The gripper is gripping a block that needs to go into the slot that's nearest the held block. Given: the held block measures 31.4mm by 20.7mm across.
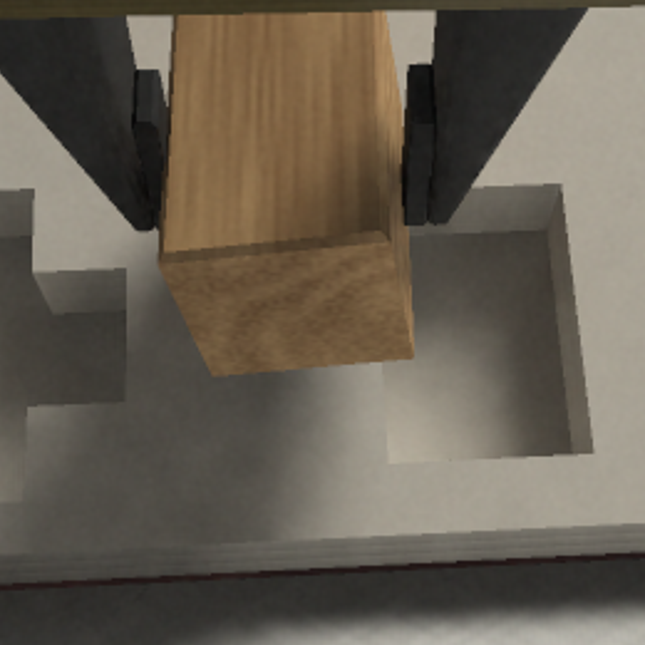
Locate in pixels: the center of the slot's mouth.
[478, 317]
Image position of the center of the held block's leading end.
[313, 243]
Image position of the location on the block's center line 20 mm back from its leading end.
[276, 122]
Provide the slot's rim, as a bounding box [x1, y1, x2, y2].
[370, 183, 594, 463]
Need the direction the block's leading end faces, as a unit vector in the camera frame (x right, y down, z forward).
[0.14, 0.46, 0.87]
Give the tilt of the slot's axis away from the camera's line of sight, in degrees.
24°
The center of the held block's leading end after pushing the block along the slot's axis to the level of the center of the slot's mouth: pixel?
[314, 271]
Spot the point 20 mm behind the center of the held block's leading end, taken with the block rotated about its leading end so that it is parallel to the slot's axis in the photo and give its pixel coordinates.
[308, 145]
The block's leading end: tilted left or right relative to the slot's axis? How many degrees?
Right, 9°
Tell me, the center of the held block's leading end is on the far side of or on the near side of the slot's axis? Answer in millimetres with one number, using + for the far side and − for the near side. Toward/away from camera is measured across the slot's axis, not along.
4
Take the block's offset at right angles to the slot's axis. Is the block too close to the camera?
No.
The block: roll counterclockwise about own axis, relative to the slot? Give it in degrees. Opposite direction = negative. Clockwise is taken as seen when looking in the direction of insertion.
-1
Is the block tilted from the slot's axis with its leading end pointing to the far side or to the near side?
Near side
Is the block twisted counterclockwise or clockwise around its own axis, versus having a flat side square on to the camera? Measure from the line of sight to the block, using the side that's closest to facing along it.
Clockwise
